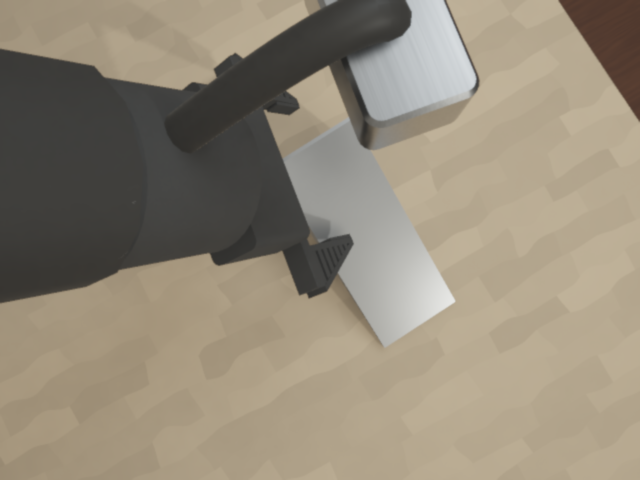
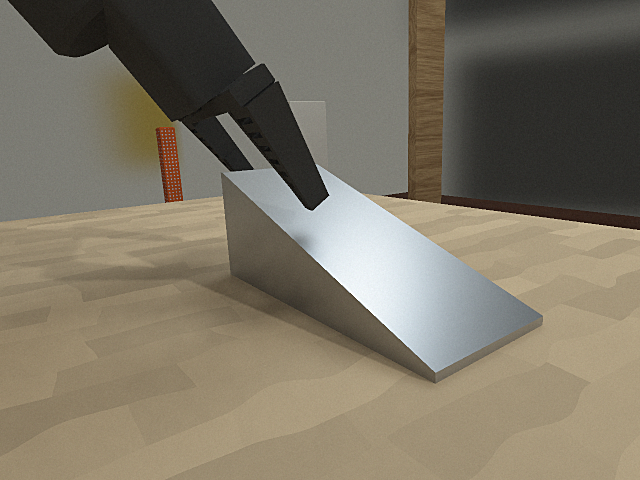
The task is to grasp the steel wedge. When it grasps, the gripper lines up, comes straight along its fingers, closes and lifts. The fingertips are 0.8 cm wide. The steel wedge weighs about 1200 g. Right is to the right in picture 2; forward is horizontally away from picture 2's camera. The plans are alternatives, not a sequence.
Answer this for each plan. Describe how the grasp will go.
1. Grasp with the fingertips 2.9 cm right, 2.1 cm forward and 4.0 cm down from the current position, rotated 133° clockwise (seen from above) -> A finger hits the table on the way in.
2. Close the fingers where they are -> It slips out of the fingers as they lift.
